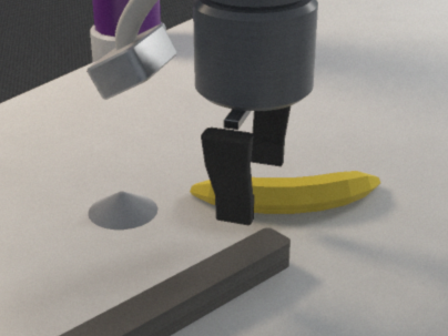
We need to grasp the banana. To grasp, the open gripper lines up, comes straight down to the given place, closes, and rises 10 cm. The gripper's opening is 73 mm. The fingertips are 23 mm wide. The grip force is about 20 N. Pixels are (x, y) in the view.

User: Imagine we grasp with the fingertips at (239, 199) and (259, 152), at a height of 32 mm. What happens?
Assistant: The fingers miss it, and close on air.
